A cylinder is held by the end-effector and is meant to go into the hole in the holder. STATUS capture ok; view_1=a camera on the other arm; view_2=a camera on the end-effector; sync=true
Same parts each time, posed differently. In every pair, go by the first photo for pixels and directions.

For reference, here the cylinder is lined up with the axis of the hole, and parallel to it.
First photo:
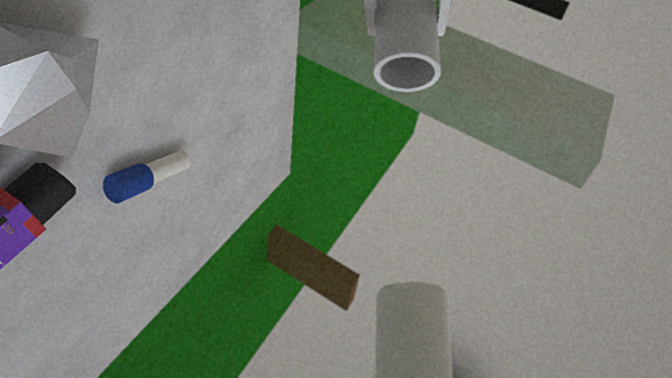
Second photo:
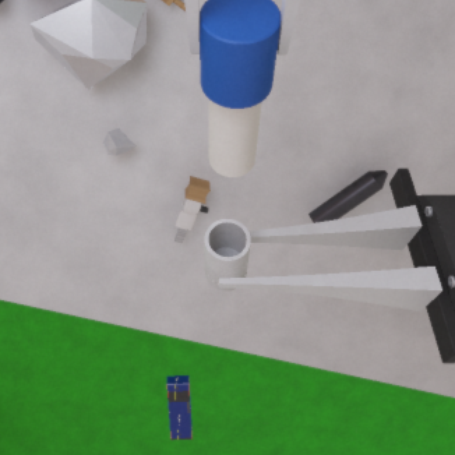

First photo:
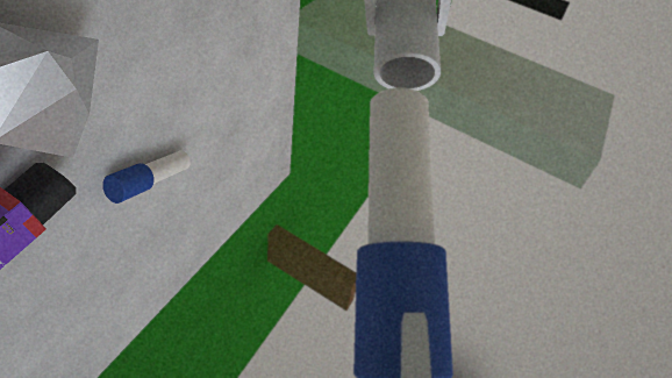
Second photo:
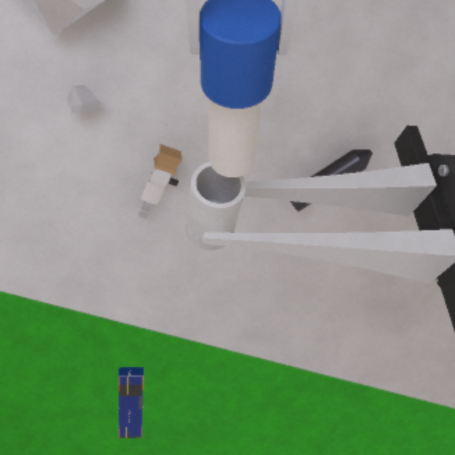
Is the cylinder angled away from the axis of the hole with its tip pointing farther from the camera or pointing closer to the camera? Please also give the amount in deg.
closer, 6°
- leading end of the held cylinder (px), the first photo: x=399, y=99
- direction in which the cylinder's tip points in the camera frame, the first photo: [0.01, -0.88, 0.48]

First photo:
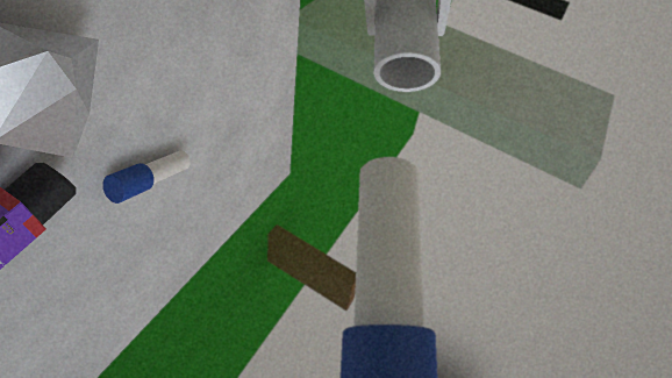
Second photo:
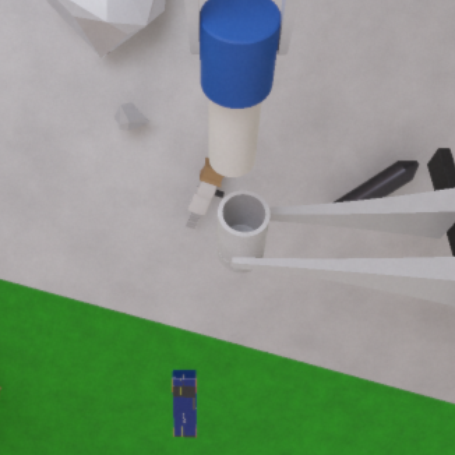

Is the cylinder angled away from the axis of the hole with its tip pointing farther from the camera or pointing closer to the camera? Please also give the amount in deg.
0°
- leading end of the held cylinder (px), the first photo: x=389, y=167
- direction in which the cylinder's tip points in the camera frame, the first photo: [0.01, -0.83, 0.56]

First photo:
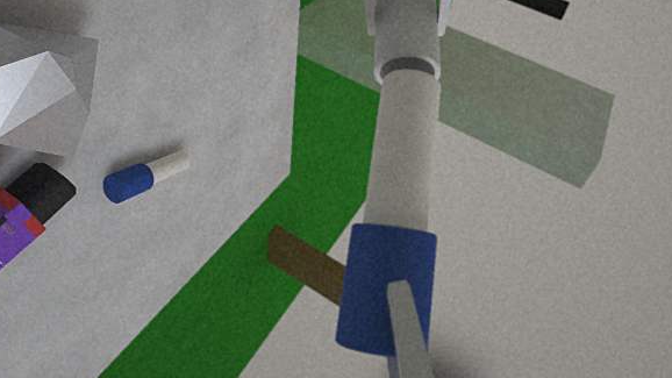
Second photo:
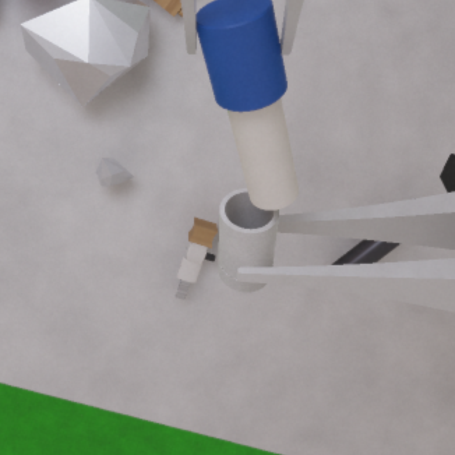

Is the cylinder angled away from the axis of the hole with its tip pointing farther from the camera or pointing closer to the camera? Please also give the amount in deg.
closer, 13°
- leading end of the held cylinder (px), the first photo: x=412, y=79
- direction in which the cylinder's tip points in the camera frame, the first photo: [0.13, -0.93, 0.35]

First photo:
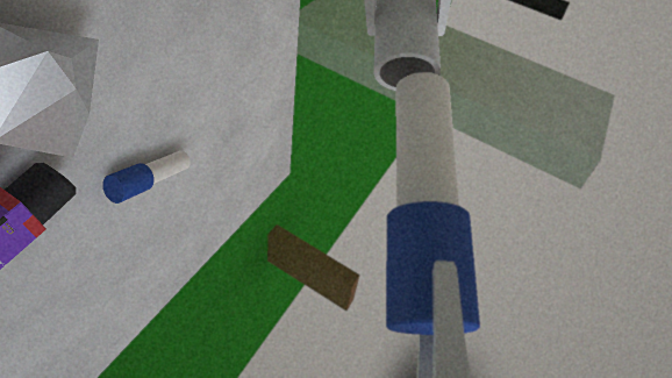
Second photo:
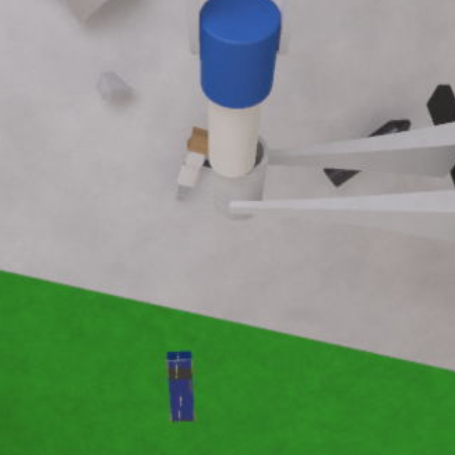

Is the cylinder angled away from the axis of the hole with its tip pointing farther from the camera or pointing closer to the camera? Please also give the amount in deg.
0°
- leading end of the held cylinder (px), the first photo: x=422, y=84
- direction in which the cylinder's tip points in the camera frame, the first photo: [0.01, -0.83, 0.56]
